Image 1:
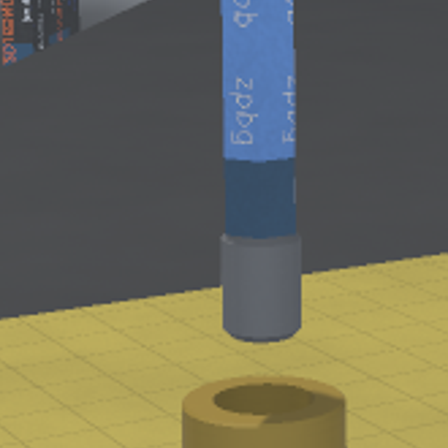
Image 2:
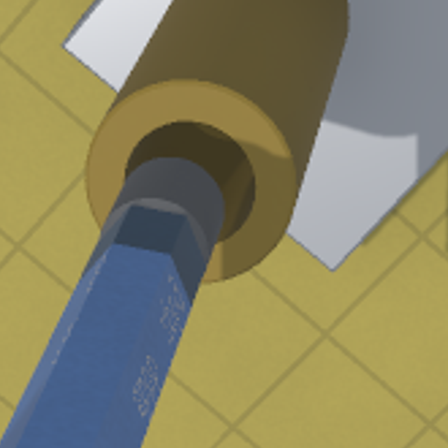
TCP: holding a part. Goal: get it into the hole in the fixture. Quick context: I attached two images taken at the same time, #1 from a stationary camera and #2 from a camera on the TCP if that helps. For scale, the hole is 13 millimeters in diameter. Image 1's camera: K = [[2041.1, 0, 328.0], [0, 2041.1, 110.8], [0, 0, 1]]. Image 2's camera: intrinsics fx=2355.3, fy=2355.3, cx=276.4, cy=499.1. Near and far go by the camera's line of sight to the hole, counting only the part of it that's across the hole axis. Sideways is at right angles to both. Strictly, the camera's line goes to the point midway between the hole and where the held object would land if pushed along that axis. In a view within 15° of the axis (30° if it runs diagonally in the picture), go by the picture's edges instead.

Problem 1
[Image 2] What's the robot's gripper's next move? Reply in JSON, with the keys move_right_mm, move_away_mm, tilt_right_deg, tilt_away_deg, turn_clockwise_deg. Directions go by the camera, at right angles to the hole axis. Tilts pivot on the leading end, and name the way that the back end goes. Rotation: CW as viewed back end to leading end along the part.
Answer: {"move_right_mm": 0.7, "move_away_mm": 0.7, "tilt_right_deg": 0, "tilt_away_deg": 0, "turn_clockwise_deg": 0}
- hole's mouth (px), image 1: (263, 398)
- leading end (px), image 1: (262, 334)
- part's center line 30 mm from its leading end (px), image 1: (259, 99)
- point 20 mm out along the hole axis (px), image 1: (261, 244)
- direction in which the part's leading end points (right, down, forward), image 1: [0.01, 0.98, 0.17]
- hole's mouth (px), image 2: (189, 185)
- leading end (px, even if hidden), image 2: (173, 204)
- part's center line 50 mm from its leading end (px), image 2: (78, 427)
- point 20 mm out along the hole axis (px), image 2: (158, 257)
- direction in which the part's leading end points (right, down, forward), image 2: [0.10, -0.45, 0.89]
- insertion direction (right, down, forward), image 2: [0.11, -0.44, 0.89]
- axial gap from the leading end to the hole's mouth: 8.2 mm
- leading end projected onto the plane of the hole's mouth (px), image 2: (185, 176)
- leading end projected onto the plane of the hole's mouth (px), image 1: (263, 396)
